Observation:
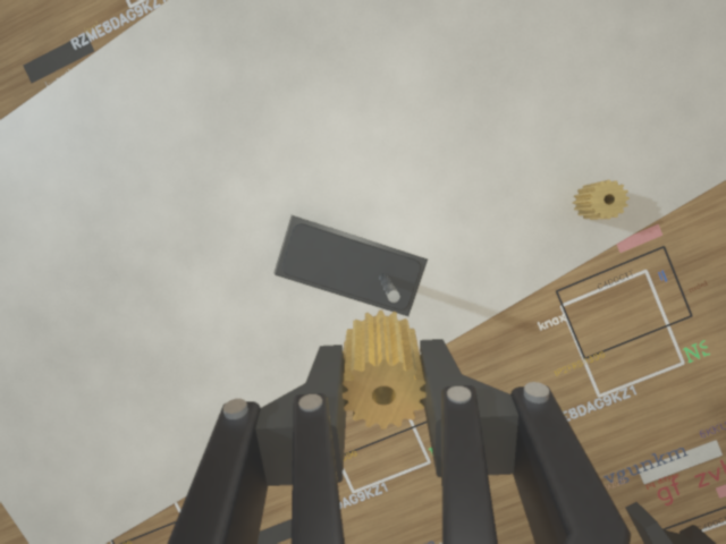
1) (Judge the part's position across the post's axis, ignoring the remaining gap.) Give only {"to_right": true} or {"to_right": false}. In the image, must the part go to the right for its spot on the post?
{"to_right": true}
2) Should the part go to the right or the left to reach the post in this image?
The right
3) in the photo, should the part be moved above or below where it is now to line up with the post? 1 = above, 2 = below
2
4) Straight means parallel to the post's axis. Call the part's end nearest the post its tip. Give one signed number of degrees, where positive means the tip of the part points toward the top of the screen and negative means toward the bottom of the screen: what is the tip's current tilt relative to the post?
17.3
